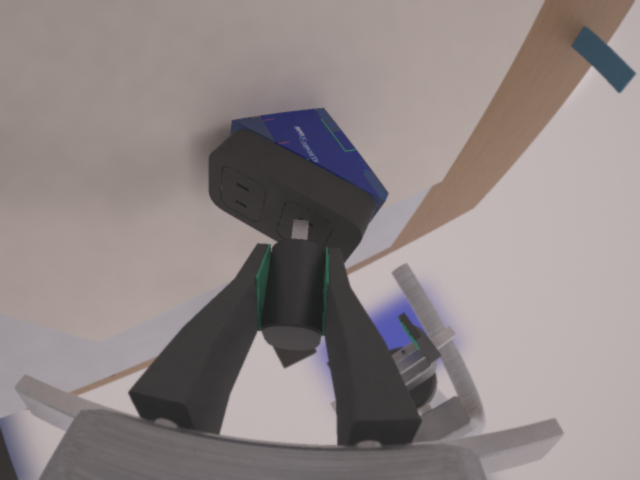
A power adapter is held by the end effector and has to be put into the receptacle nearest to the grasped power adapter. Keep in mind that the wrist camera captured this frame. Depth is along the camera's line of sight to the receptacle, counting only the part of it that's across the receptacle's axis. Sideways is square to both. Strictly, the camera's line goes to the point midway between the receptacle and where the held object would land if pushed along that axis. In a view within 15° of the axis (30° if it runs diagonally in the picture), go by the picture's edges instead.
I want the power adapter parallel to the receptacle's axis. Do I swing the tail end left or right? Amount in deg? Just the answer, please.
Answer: left, 21°
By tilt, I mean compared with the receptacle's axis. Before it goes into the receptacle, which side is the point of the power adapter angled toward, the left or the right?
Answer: It's angled toward the left.
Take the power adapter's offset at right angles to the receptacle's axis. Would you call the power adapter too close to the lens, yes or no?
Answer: Yes
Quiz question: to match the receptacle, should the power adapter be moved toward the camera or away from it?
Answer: Away from it
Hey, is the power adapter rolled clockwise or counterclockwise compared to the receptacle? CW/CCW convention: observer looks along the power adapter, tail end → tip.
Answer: counterclockwise
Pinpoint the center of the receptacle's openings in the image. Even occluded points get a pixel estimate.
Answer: x=302, y=229
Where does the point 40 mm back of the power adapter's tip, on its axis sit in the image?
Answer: x=293, y=315
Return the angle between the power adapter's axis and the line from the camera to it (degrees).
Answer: 54°
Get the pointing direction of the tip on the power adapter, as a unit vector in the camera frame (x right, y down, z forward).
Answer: [0.04, -0.82, 0.57]
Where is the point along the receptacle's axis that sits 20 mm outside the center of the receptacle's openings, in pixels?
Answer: x=282, y=262
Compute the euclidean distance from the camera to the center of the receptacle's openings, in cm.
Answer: 14.4 cm
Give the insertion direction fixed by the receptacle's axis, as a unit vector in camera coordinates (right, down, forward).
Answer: [0.40, -0.72, 0.57]
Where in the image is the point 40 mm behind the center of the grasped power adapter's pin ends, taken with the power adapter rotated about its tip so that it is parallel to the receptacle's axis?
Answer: x=255, y=304
